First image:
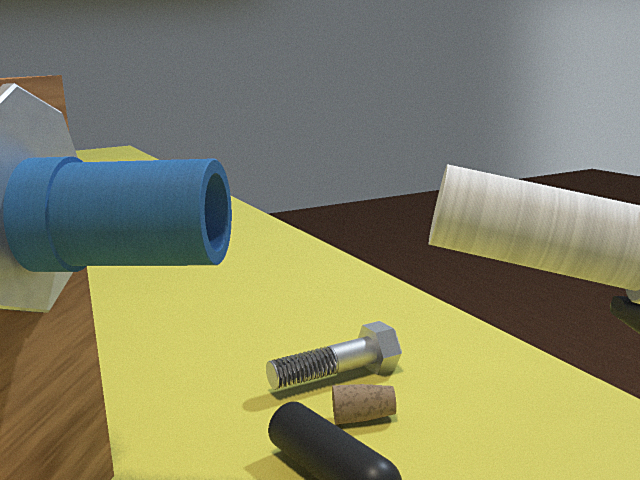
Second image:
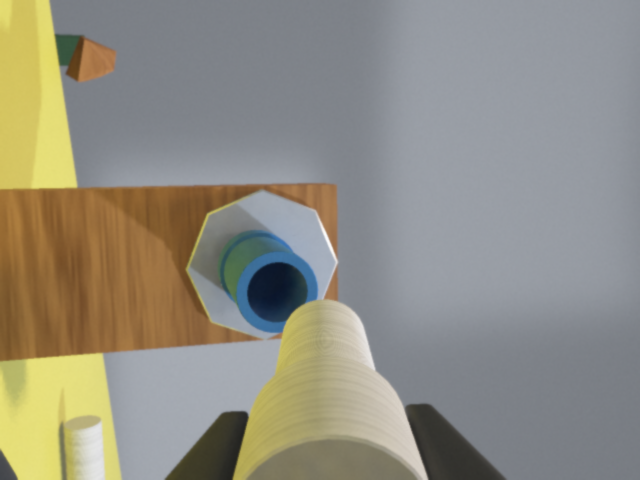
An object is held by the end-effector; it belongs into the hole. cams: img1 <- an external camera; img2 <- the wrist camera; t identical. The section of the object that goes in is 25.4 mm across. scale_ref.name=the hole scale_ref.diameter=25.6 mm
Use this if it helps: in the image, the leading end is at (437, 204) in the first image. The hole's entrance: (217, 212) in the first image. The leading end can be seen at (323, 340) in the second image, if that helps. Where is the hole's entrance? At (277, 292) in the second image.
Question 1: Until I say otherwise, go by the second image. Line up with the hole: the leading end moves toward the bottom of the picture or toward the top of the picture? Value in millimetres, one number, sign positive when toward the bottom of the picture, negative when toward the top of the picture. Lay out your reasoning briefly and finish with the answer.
Leading end at (323, 340), hole at (277, 292)
Gap along the axis ≈ 71.2 mm
Pushed straight in, it lands at (280, 292)
Its miss has a component of 0.4 px toward the bottom of the picture
Scale that way ≈ 2.36 px/mm
Offset = 0.4 / 2.36 = 0.2 mm
Final answer: -0.2
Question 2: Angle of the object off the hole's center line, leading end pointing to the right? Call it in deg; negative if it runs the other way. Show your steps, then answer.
Leading end at (323, 340)
50 mm back along its center line: (326, 405)
If it were straight, that would be at (379, 401)
The difference has a component of 50.9 px to the left
At about 4.26 px/mm, that's 50.9 / 4.26 = 11.9 mm
Its rear end leans asin(11.9 / 50) = 14° that way, so its leading end points to the right
Final answer: 14
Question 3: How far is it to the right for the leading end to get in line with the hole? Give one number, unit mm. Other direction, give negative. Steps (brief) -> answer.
Leading end at (323, 340), hole at (277, 292)
Gap along the axis ≈ 71.2 mm
Pushed straight in, it lands at (280, 292)
Its miss has a component of 3.1 px to the right
Scale that way ≈ 2.38 px/mm
Offset = 3.1 / 2.38 = 1.3 mm
Final answer: -1.3
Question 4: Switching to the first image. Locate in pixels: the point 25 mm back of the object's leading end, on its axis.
(518, 222)
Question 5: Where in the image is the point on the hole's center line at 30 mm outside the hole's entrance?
(307, 210)
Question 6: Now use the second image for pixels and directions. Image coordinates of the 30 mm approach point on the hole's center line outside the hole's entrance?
(292, 308)
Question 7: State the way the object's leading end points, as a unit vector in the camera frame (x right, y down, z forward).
[-0.01, -0.13, 0.99]
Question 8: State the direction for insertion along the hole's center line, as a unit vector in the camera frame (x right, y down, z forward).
[-0.24, -0.12, 0.96]
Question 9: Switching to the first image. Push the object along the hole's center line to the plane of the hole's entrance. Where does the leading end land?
(216, 208)
